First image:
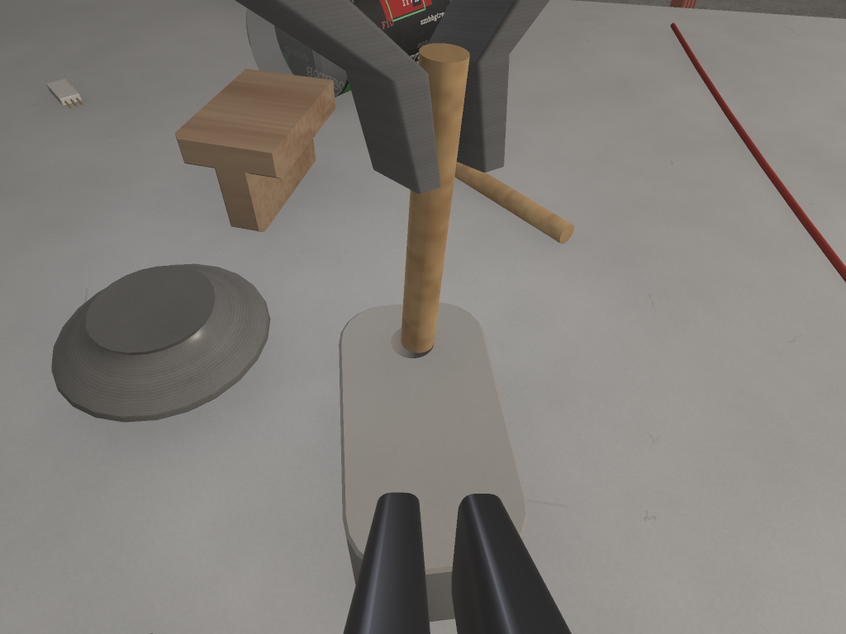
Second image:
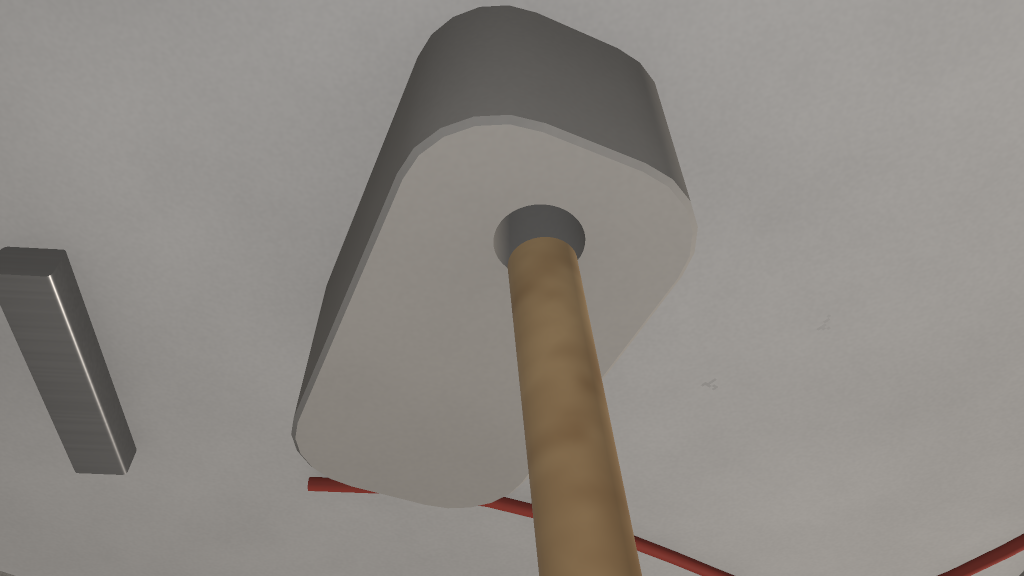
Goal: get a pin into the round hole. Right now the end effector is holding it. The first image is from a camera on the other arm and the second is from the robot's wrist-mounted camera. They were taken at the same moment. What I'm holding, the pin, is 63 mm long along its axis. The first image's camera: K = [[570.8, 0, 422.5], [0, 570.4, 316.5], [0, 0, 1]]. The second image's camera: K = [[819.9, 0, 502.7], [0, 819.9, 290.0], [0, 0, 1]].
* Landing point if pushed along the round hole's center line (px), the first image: (417,345)
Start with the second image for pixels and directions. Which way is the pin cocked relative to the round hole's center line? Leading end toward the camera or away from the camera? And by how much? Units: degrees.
Toward, 0.5 deg
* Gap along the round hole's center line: 1.9 mm
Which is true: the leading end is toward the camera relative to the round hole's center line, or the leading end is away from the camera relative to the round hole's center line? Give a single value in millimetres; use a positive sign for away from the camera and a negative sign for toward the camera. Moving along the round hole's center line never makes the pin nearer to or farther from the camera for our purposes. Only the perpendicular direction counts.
1.7
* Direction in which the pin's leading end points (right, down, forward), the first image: [-0.07, 0.71, 0.70]
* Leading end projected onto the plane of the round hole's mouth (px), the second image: (541,254)
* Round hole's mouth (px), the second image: (539,242)
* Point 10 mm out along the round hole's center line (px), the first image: (412,311)
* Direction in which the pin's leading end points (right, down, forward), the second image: [-0.06, -0.66, 0.75]
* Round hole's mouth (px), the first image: (412,341)
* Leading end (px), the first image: (417,340)
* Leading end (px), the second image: (542,264)
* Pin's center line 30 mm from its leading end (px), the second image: (578,500)
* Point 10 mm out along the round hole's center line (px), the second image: (542,303)
